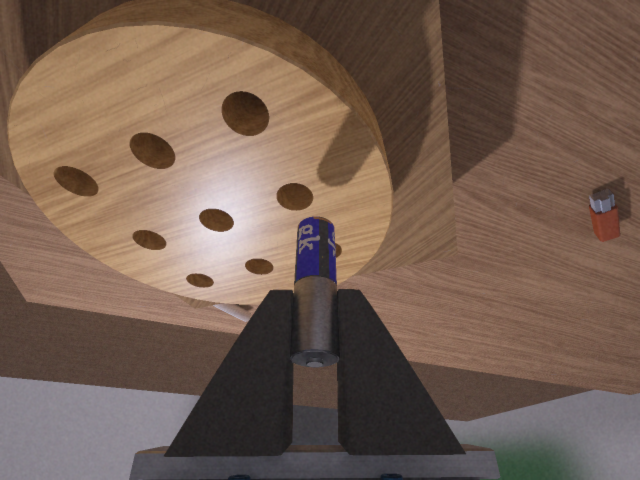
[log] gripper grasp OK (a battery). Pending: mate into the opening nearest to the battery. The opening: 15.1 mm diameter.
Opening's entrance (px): [294, 197]
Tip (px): [315, 228]
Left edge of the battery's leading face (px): [297, 227]
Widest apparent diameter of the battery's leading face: 37 px
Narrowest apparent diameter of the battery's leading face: 25 px
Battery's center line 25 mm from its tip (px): [315, 284]
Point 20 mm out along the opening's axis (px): [292, 234]
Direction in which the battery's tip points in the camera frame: [0.00, -0.77, 0.64]
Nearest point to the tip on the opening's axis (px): [292, 223]
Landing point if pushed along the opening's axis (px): [316, 202]

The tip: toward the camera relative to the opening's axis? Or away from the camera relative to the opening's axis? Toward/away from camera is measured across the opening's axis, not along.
Away

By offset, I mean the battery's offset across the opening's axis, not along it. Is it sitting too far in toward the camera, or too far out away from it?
Too far out away from it

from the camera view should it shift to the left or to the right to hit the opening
to the left

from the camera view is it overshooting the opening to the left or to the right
to the right
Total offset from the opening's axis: 0.0092 m
